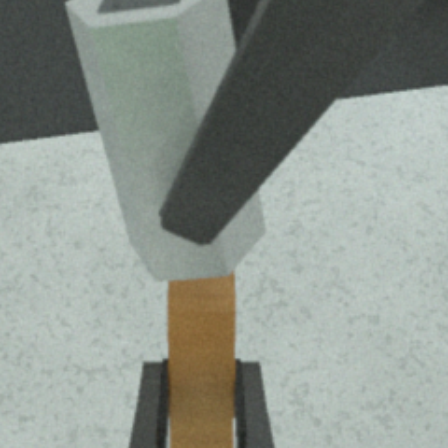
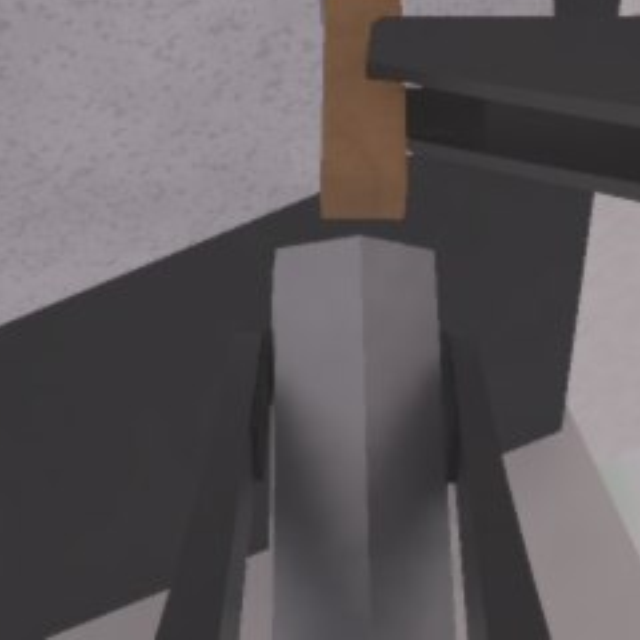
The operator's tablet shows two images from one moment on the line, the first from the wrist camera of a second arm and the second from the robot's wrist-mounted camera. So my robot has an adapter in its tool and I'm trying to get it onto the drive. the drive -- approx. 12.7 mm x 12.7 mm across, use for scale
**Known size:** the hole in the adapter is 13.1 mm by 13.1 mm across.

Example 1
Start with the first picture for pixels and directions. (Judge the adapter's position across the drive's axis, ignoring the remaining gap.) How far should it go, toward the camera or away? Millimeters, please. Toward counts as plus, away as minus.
+1.7 mm

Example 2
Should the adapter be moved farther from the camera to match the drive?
No

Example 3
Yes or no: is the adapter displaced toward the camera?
No

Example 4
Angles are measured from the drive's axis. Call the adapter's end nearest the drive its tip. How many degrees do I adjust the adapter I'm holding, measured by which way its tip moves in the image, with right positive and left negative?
-10°

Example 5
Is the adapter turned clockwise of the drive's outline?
Yes.

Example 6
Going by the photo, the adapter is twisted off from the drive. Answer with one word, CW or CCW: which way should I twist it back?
CCW

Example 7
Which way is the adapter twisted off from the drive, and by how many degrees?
Clockwise, 5°

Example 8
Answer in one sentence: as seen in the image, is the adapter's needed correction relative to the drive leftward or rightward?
Its needed correction is rightward.

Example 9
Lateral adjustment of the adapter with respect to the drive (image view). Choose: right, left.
Right
